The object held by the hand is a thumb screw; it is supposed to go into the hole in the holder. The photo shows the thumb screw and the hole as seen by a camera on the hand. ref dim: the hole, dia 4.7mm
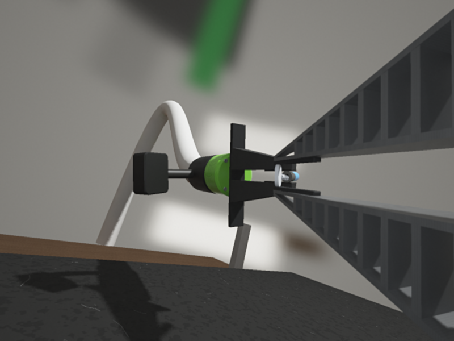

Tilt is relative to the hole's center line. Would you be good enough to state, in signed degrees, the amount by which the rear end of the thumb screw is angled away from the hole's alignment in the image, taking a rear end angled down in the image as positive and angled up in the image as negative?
-3°
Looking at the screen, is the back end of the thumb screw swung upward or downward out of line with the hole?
upward
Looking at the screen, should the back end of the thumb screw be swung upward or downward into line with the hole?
downward
